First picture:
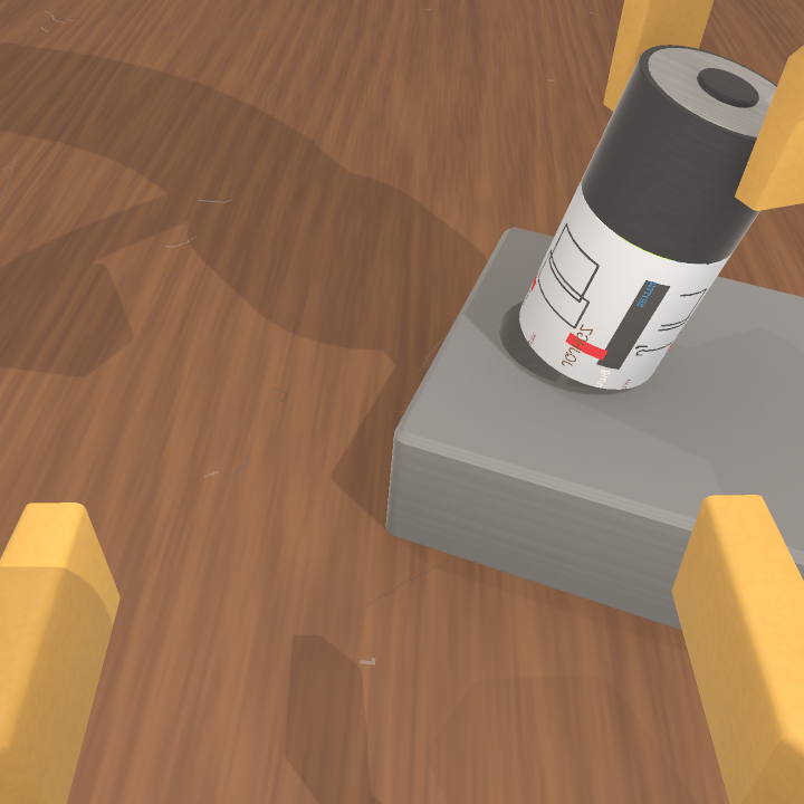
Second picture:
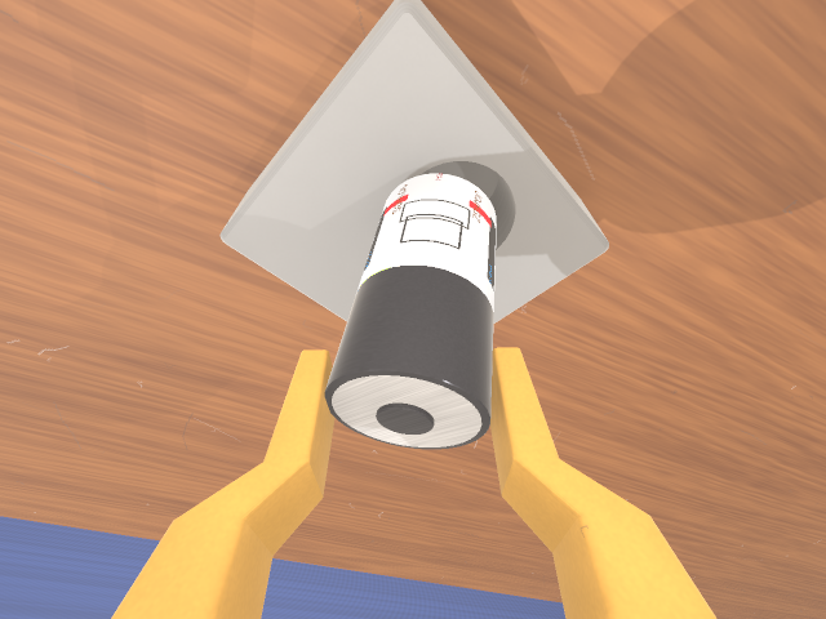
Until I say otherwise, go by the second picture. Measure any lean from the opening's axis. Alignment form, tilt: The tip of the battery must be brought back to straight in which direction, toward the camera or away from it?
The tip must be brought back 6.3° away from the camera.
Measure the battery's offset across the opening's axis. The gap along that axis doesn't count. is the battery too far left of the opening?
yes
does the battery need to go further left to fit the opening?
no
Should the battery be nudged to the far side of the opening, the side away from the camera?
Yes
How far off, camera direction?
1.9 mm too close to the camera.
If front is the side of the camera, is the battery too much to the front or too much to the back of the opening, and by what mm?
Too much to the front, 1.9 mm.
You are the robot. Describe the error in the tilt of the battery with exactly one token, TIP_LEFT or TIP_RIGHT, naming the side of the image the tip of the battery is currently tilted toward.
TIP_RIGHT
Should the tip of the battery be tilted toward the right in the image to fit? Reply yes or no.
no
